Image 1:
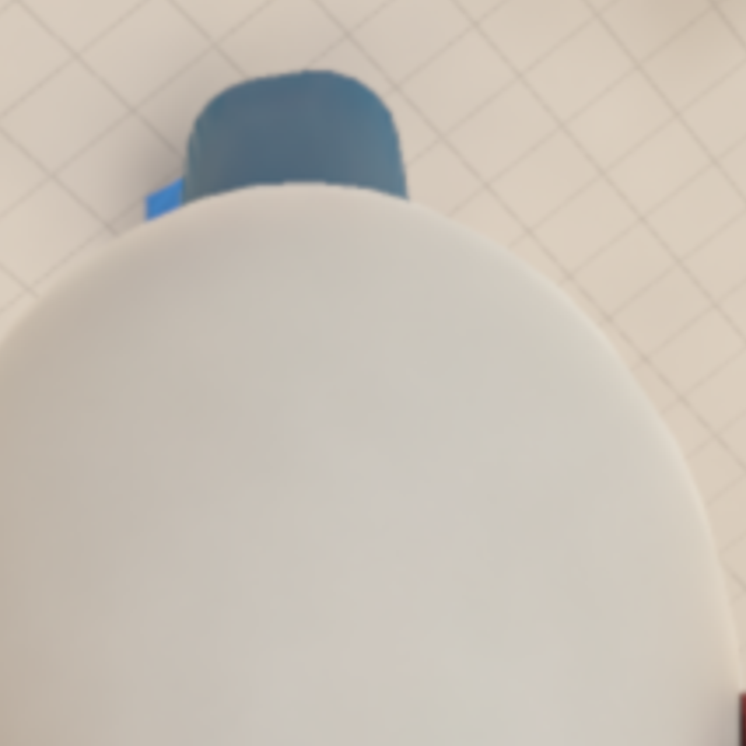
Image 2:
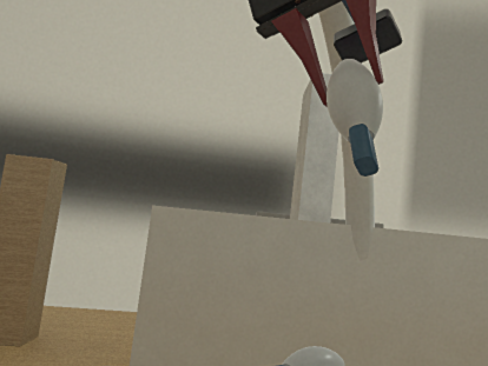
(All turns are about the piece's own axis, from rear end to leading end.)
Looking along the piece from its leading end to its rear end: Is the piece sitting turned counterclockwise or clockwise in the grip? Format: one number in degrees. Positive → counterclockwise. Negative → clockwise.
-8
